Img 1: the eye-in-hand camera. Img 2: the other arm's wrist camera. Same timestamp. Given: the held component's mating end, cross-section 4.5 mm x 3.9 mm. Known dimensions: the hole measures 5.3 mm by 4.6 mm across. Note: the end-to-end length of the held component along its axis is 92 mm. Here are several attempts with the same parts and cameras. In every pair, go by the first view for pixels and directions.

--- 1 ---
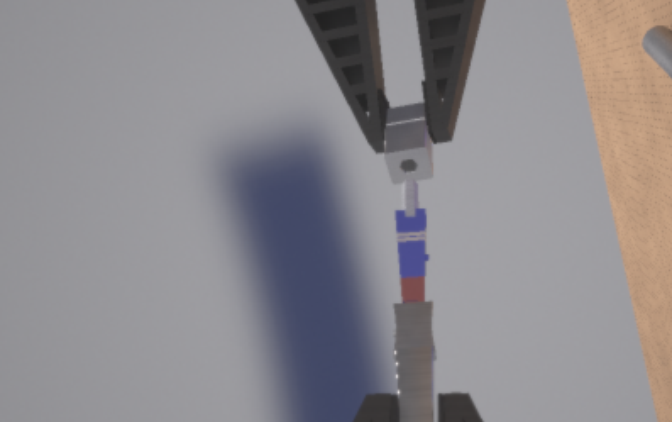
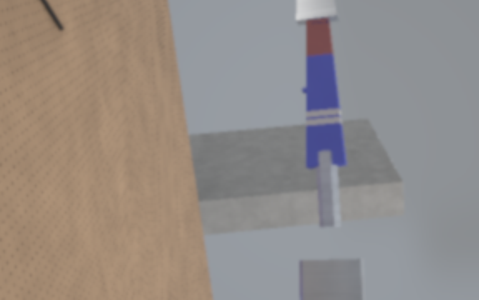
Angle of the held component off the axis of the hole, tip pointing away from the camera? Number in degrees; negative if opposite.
+2

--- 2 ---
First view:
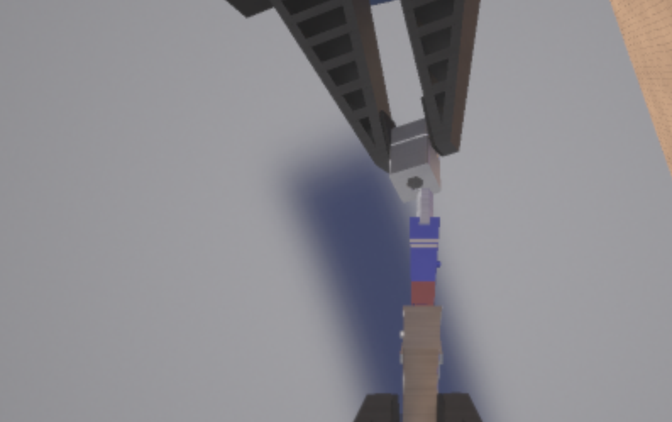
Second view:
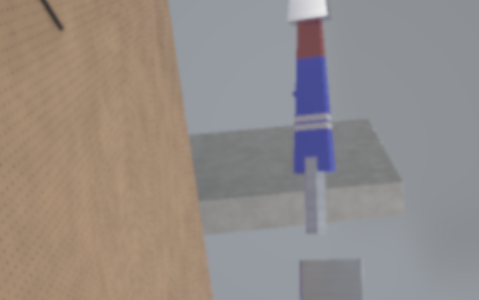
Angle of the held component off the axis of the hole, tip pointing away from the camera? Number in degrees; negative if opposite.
+4

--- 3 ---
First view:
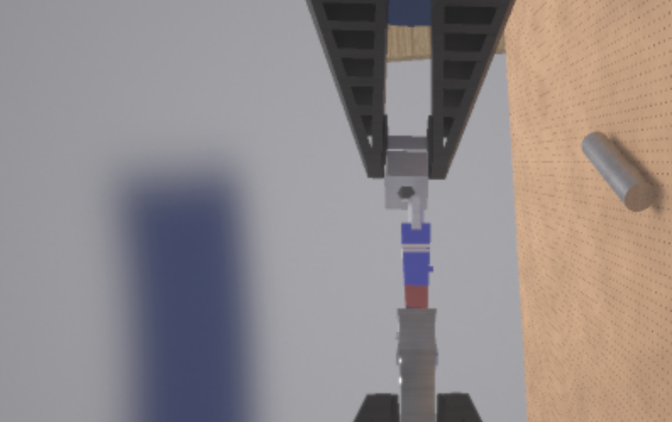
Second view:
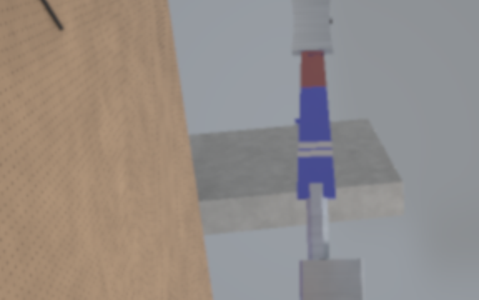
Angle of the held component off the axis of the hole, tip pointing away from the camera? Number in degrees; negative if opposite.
0

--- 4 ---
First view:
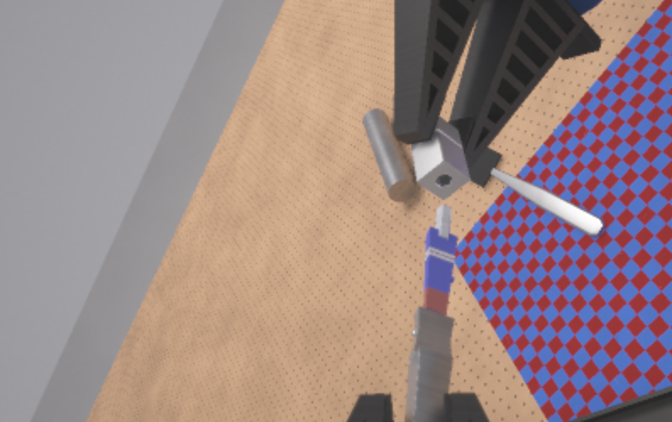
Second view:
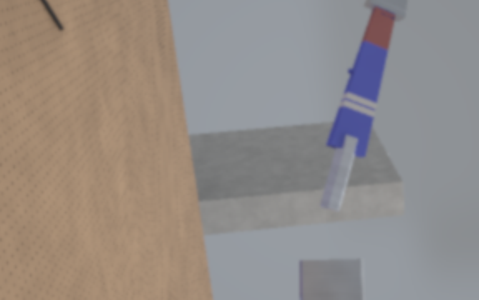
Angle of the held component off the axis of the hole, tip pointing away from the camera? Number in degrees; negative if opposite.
+15

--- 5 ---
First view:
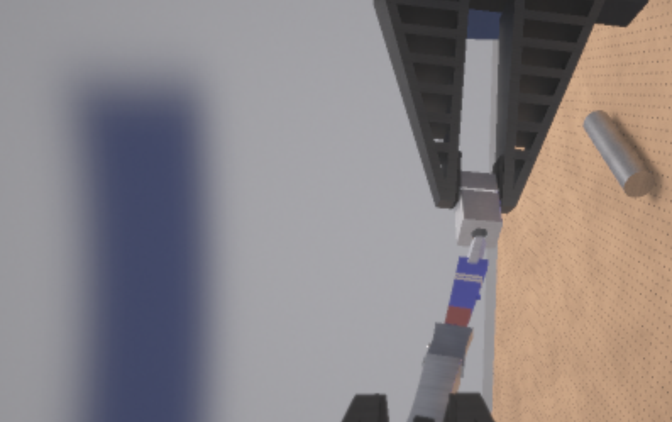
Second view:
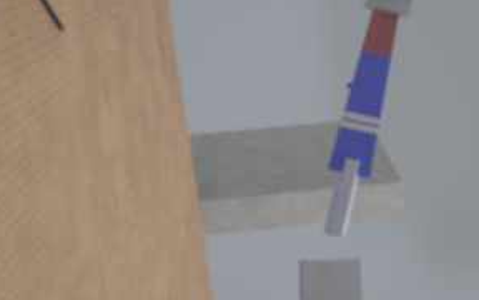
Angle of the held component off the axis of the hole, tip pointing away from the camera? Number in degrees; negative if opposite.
+19

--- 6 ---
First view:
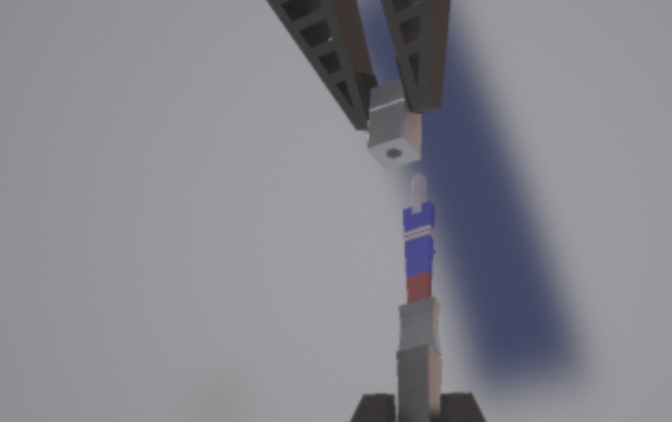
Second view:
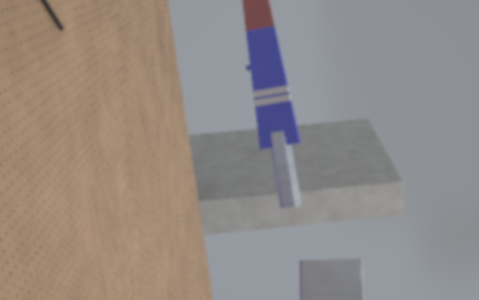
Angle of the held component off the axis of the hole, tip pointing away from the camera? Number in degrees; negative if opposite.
+16
